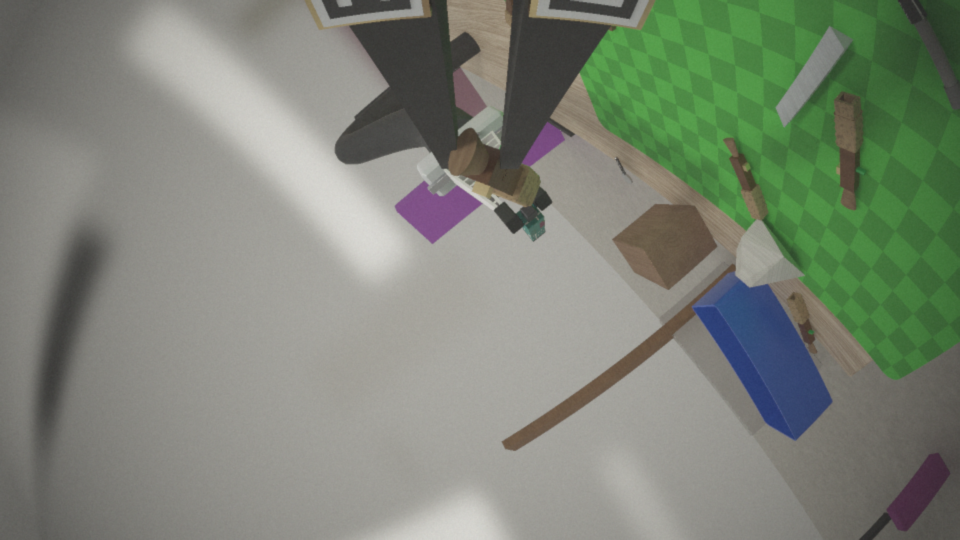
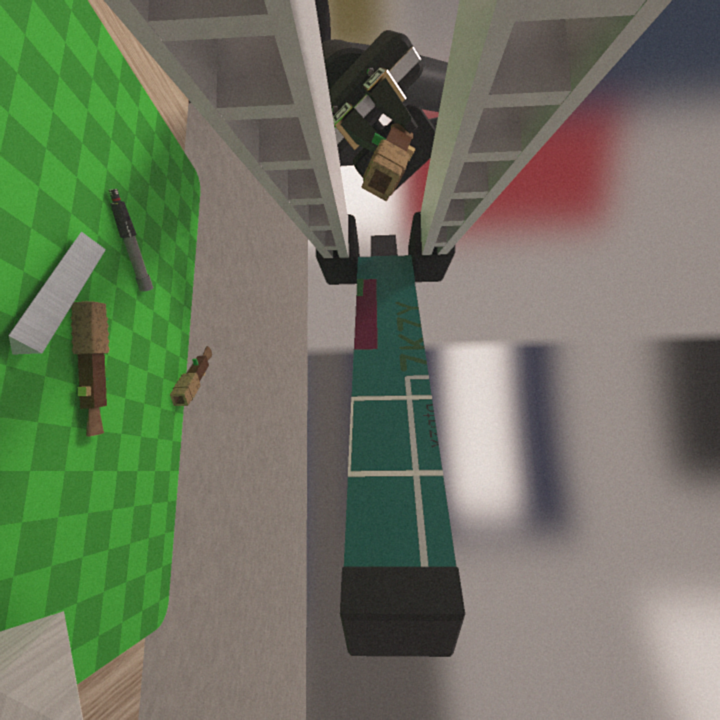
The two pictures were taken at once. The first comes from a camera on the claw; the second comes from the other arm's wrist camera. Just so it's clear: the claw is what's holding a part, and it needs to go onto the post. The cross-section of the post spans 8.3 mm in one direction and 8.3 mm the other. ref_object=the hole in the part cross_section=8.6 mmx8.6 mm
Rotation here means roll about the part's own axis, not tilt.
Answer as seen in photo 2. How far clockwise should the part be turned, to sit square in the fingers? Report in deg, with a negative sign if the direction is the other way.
23
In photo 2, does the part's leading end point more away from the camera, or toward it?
toward
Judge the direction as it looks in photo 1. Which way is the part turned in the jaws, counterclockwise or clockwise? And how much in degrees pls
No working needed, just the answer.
23° clockwise
